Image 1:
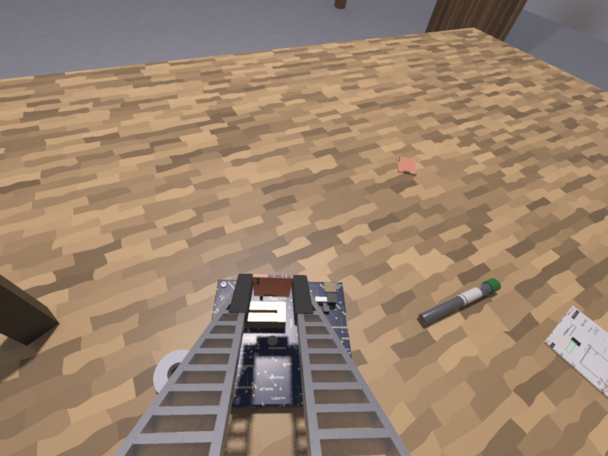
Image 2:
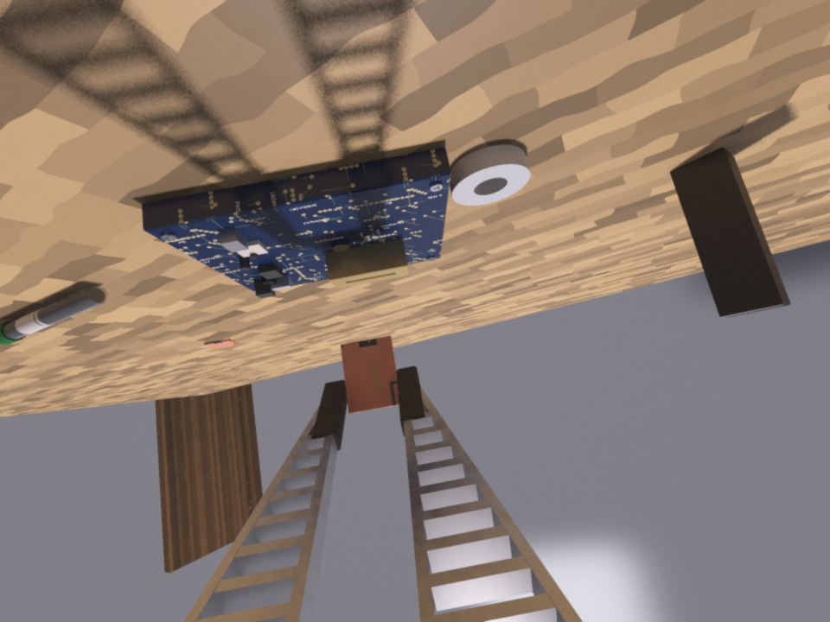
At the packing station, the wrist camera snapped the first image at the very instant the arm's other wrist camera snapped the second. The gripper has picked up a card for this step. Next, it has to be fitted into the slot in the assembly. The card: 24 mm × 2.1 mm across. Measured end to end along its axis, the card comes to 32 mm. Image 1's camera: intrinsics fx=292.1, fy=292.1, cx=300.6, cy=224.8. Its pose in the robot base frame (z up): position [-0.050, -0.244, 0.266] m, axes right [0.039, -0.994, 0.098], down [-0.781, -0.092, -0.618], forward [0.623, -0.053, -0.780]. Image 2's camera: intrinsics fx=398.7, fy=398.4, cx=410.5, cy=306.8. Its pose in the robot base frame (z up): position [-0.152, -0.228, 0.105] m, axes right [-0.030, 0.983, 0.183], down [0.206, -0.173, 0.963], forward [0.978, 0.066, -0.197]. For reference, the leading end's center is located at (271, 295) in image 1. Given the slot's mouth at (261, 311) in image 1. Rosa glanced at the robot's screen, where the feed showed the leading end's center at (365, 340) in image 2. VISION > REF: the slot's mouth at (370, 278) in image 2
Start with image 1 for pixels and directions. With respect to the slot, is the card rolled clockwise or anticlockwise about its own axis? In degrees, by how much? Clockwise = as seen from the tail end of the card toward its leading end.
0 deg
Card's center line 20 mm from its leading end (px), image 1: (272, 283)
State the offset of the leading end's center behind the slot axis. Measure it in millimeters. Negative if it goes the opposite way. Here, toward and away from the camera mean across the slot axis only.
-1
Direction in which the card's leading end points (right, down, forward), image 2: [-0.17, -0.95, 0.28]
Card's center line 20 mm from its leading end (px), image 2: (371, 382)
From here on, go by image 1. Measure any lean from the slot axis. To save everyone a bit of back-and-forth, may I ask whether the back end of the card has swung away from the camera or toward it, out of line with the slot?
Toward
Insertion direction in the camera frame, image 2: [-0.18, -0.96, 0.20]
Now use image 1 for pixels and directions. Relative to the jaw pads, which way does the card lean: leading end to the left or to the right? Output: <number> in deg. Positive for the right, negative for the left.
-1
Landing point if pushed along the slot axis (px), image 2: (356, 280)
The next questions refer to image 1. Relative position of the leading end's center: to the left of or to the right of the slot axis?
Right
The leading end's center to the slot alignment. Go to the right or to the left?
Left
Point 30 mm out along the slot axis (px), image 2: (381, 338)
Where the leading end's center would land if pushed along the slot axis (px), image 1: (270, 311)
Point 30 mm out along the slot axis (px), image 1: (261, 294)
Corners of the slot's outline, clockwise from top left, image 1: (245, 309), (277, 309), (277, 313), (244, 312)
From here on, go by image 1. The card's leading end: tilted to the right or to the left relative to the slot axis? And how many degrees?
1 deg left
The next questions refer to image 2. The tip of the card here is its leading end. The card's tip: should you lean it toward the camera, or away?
toward
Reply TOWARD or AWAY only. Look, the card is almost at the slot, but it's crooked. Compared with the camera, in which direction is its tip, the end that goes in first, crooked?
AWAY
